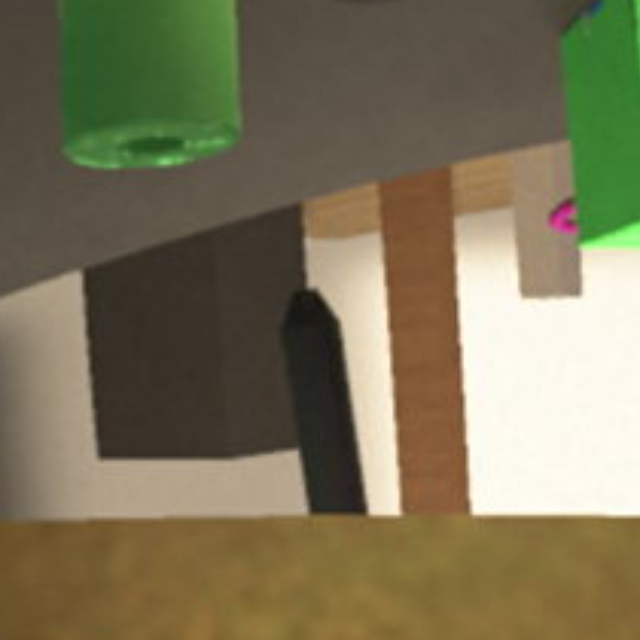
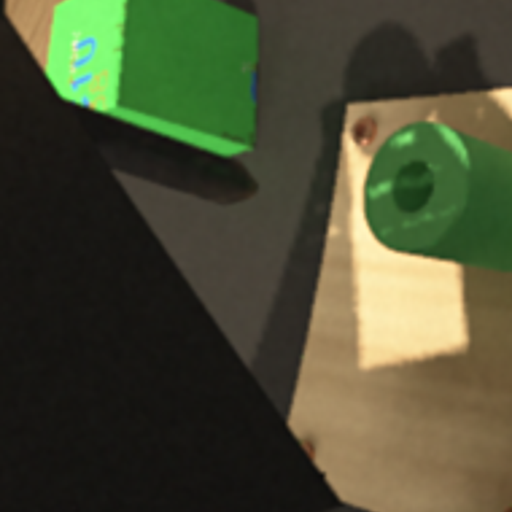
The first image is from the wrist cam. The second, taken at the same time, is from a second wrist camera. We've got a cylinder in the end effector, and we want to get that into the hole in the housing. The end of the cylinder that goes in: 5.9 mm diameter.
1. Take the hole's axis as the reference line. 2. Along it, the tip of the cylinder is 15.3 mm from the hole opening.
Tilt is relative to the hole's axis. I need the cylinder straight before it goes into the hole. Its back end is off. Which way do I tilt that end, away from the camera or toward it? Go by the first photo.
Toward the camera.
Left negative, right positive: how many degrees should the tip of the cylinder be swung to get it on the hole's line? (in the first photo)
5°
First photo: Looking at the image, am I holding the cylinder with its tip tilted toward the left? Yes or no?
Yes
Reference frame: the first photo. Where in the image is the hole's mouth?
(152, 146)
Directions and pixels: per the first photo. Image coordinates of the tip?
(304, 289)
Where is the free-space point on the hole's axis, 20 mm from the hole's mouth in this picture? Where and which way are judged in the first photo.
(164, 350)
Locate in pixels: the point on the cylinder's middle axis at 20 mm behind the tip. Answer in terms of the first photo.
(335, 492)
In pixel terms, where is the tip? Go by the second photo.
(252, 189)
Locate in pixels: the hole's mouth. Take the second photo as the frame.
(411, 186)
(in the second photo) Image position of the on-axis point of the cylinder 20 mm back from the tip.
(118, 144)
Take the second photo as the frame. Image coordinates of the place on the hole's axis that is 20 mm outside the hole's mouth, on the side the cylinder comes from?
(308, 156)
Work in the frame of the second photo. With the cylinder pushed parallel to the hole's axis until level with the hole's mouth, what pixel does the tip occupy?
(331, 209)
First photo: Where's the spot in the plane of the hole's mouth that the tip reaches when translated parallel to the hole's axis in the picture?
(294, 133)
